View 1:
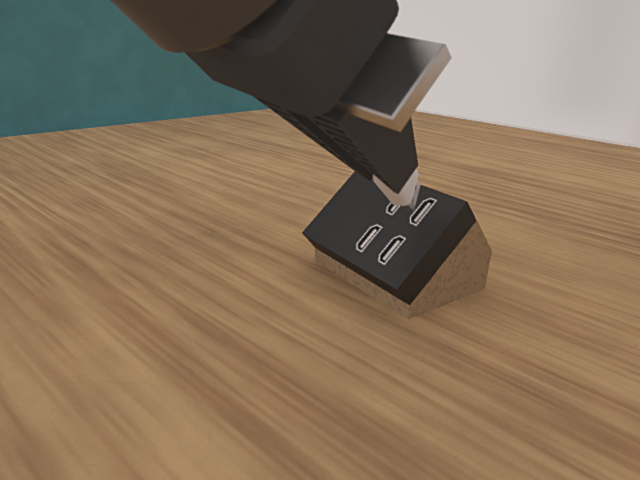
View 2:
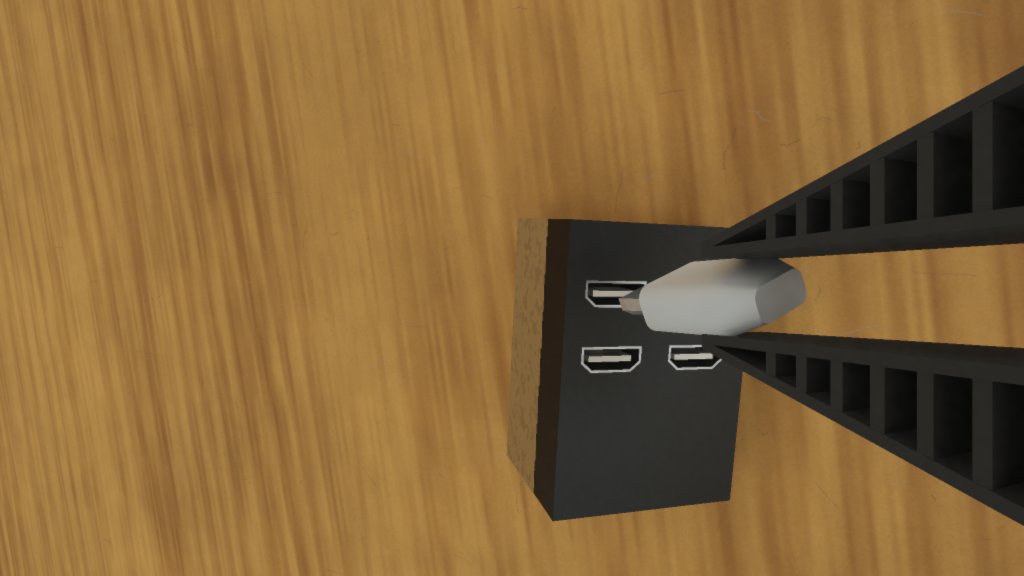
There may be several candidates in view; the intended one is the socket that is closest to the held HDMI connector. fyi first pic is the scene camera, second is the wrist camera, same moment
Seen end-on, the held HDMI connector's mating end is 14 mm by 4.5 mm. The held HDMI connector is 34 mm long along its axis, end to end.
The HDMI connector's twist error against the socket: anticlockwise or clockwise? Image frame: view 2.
The twist error is anticlockwise.
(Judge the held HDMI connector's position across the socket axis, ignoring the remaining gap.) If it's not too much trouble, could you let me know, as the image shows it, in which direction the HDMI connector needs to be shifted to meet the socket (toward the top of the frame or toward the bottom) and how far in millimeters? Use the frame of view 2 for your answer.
Toward the bottom of the frame, 1.4 mm
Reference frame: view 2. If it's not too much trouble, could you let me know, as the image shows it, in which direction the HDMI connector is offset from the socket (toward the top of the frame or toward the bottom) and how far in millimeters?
Toward the top of the frame, 1.4 mm
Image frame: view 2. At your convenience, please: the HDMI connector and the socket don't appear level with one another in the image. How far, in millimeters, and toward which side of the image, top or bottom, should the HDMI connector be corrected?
Toward the bottom, 1.4 mm
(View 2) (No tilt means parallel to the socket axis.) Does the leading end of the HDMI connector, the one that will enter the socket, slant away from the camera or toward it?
toward
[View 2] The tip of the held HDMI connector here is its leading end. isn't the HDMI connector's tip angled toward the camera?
yes
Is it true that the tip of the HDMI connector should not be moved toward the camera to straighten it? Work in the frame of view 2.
Yes
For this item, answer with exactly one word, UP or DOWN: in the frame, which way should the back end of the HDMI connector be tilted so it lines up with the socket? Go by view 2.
DOWN
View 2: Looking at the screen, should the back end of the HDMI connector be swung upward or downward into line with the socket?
downward
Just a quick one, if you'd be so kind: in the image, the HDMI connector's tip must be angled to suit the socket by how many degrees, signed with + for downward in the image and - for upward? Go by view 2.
-9.1°
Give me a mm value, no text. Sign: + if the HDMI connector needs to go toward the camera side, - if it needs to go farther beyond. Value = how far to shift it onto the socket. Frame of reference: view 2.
0.8
